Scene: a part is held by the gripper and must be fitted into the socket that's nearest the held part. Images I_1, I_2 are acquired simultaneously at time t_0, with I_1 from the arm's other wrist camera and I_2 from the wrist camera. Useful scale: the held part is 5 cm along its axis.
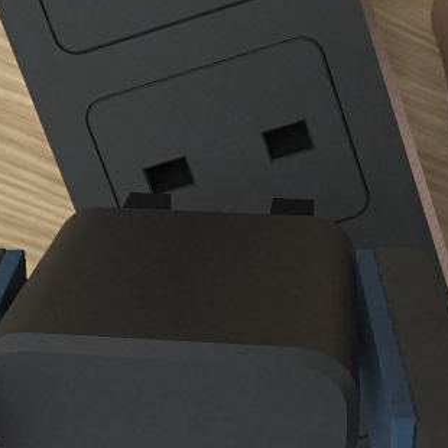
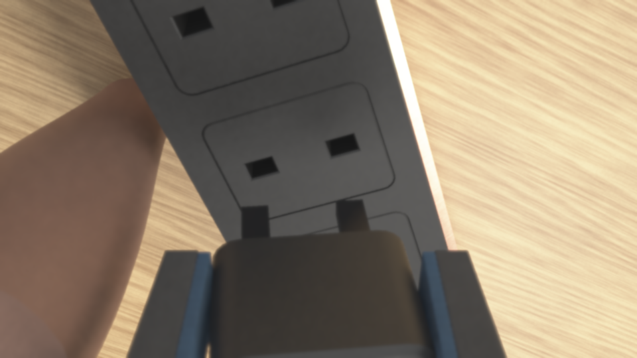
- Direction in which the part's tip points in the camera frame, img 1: [0.10, -0.25, 0.96]
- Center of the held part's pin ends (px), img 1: [221, 206]
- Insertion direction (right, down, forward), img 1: [0.02, -0.22, 0.97]
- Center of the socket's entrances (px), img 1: [228, 159]
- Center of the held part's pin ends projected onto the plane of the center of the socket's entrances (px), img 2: [301, 157]
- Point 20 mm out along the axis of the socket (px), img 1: [223, 205]
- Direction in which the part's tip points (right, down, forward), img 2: [-0.10, -0.59, 0.80]
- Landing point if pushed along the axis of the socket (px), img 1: [227, 159]
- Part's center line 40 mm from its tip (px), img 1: [177, 359]
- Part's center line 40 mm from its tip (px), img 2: [319, 342]
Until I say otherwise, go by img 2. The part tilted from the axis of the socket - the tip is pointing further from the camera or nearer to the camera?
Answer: Further
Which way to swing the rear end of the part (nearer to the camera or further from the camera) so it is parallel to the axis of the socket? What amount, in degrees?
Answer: Further, 2°
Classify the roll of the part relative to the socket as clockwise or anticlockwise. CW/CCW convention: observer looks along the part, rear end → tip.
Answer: Clockwise
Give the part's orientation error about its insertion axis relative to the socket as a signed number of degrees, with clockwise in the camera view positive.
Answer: 18°
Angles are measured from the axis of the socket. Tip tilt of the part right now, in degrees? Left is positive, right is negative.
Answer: +4°
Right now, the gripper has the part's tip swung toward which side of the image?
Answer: Left
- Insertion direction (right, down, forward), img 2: [-0.02, -0.61, 0.79]
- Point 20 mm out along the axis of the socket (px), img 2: [301, 207]
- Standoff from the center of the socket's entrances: 20.3 mm
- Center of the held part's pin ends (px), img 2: [302, 208]
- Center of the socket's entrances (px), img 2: [301, 157]
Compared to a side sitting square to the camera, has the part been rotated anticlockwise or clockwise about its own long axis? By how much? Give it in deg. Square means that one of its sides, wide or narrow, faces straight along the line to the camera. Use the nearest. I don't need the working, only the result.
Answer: Clockwise, 5°
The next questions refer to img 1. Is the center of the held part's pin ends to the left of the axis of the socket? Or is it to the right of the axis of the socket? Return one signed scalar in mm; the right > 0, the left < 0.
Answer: -0.2
